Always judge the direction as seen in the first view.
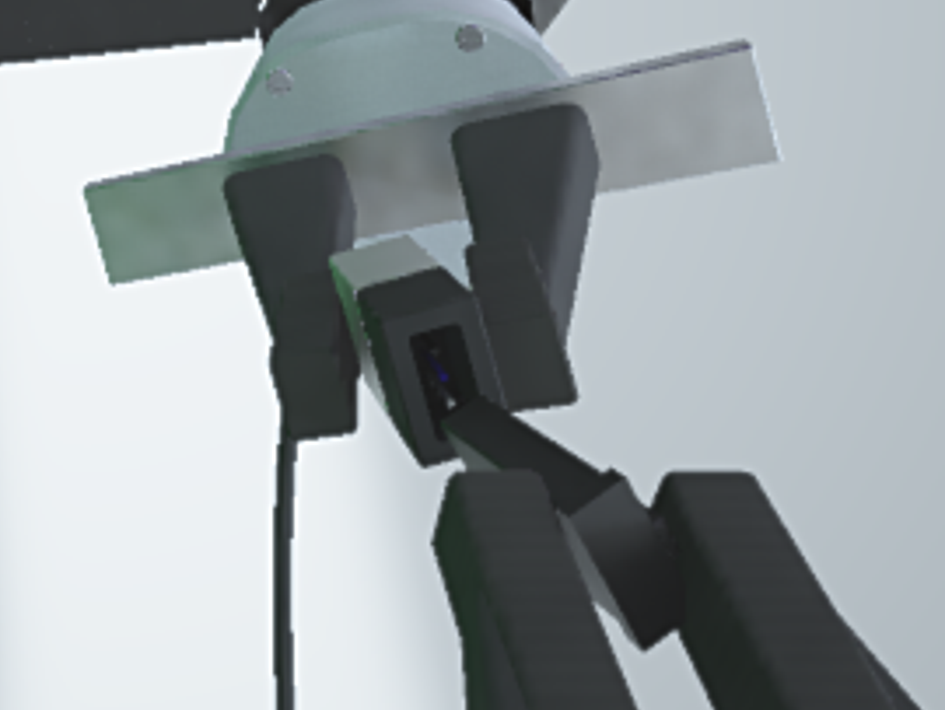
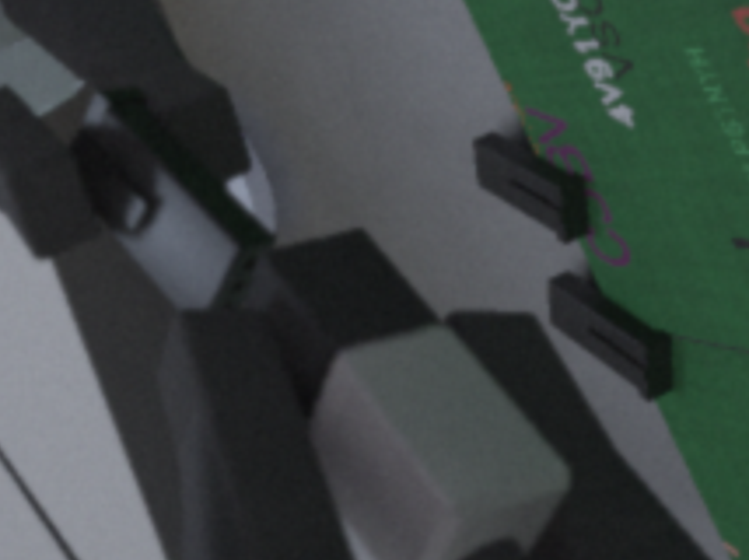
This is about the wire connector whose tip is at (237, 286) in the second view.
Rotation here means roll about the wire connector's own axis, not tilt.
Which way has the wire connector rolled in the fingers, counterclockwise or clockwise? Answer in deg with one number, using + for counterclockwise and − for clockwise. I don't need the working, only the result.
+30
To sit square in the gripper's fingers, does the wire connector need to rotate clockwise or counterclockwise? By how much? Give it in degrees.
30° clockwise
